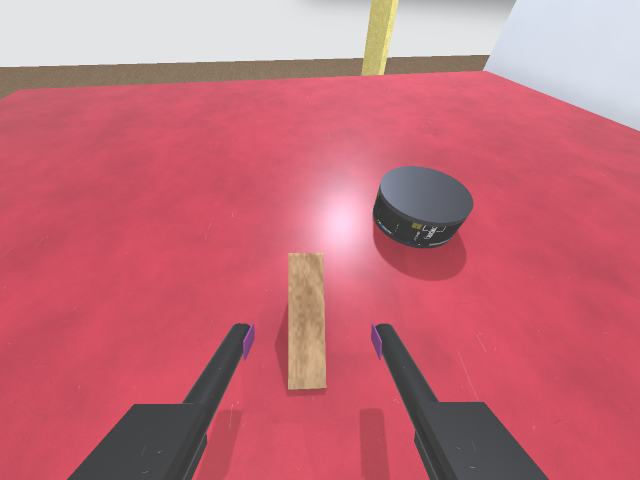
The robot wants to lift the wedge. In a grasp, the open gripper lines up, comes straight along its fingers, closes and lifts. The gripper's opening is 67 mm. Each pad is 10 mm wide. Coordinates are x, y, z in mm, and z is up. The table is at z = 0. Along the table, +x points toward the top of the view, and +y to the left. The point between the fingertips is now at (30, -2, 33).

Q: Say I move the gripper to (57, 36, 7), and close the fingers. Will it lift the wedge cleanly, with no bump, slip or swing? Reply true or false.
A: false
